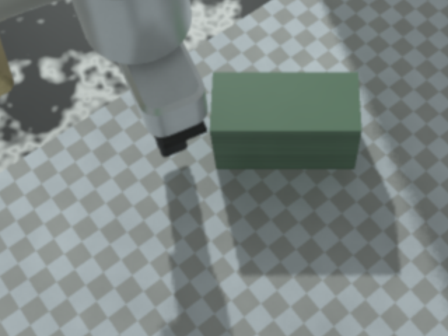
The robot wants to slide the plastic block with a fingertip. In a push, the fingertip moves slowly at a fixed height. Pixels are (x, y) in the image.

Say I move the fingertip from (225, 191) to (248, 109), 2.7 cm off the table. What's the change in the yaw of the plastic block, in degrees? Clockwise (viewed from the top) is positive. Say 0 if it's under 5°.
36

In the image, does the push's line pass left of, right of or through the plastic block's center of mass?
Left of it

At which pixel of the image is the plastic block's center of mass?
(285, 121)
